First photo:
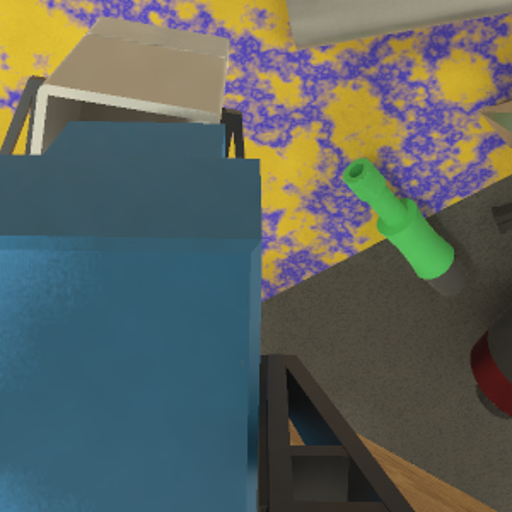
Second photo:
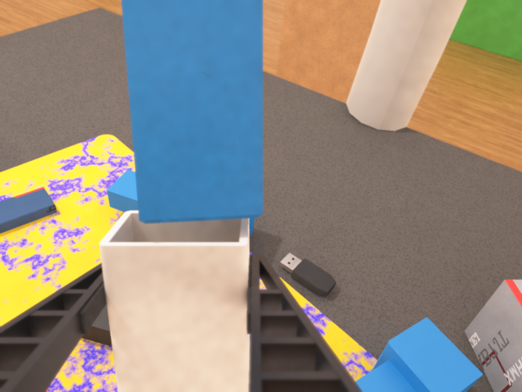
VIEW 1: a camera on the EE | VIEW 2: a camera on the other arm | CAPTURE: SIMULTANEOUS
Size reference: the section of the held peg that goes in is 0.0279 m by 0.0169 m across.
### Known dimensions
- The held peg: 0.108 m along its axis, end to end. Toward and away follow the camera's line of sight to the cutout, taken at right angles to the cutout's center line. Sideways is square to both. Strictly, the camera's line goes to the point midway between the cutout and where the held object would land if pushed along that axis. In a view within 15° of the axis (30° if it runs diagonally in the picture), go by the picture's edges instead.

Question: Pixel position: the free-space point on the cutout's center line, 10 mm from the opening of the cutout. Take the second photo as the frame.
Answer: (178, 188)
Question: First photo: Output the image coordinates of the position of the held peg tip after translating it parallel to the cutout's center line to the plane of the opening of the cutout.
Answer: (150, 160)
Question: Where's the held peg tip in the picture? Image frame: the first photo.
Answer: (148, 166)
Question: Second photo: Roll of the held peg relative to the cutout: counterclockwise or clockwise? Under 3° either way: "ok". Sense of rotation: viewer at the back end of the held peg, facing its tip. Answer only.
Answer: counterclockwise
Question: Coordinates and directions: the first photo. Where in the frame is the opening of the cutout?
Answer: (122, 157)
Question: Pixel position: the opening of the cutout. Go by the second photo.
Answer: (180, 226)
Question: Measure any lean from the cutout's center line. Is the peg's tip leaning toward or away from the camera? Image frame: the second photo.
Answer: It's leaning toward the camera.
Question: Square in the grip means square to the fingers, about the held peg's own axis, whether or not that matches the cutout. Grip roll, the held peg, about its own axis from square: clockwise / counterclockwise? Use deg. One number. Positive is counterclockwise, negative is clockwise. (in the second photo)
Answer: 0.0
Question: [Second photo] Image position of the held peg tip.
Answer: (201, 211)
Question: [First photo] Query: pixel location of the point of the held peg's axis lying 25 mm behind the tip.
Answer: (134, 202)
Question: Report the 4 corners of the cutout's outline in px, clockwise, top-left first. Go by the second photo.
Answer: (131, 213), (241, 213), (239, 242), (108, 242)
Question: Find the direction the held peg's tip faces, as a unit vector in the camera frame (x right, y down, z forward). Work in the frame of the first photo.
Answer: [-0.02, -0.25, 0.97]
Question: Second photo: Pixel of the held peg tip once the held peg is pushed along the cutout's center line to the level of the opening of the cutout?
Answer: (201, 226)
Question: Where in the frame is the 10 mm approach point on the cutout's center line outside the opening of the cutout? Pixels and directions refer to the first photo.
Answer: (115, 172)
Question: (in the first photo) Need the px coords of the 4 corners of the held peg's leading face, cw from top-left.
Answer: (77, 126), (219, 128), (218, 205), (79, 203)
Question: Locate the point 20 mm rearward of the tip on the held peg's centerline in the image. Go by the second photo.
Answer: (198, 129)
